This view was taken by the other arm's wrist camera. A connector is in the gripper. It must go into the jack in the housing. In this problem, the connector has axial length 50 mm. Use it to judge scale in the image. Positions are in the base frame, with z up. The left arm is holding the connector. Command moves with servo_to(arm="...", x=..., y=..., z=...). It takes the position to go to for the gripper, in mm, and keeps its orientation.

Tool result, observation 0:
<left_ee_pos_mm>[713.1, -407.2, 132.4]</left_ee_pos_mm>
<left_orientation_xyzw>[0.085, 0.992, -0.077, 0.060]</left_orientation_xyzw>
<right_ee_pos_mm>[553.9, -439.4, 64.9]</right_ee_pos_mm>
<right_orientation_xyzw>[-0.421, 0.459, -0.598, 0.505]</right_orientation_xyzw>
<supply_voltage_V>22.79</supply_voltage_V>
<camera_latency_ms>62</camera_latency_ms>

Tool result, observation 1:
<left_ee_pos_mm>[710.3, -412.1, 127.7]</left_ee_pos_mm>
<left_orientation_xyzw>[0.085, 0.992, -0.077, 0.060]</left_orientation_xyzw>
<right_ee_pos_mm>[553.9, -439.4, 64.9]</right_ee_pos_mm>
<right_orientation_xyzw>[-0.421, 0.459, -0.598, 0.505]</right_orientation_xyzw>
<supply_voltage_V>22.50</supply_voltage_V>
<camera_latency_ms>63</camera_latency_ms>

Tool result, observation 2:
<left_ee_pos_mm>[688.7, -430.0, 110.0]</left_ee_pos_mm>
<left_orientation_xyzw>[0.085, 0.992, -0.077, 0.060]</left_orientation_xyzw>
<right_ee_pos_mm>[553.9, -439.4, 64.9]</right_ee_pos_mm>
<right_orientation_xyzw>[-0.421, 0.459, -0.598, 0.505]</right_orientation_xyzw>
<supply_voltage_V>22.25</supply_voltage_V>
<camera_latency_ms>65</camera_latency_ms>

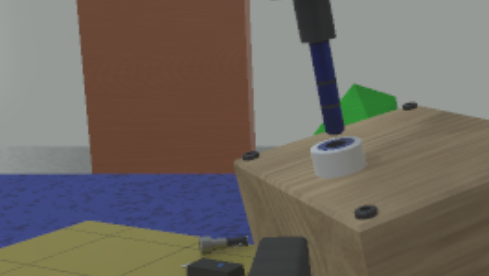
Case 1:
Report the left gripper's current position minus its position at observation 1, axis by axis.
[-21.6, -17.9, -17.7]
